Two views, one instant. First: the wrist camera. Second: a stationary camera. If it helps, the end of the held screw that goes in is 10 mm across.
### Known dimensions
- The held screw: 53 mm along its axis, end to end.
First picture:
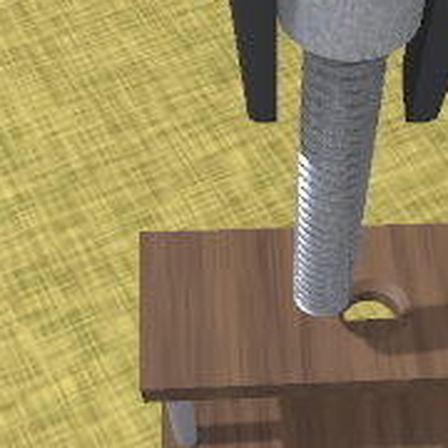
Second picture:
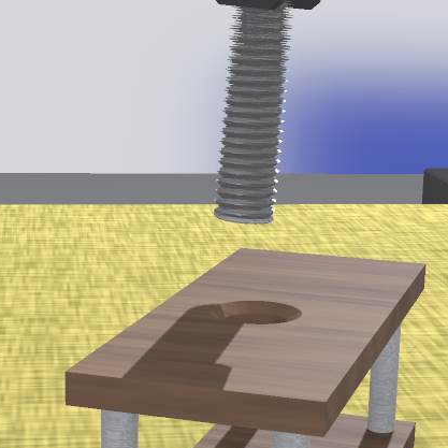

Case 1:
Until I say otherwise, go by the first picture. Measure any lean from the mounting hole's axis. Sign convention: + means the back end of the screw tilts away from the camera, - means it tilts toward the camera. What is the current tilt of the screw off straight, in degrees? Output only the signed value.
+3

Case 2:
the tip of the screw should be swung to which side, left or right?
left

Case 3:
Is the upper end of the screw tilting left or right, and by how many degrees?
Left, 2 degrees

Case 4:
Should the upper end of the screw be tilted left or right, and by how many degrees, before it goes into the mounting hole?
Right, 2 degrees

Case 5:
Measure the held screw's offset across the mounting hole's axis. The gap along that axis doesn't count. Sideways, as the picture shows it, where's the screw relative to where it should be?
Too far left

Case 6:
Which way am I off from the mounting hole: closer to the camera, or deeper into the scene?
Closer to the camera.

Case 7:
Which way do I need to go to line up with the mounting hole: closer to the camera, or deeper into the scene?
Deeper into the scene.

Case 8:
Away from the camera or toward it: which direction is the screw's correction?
Away from the camera.
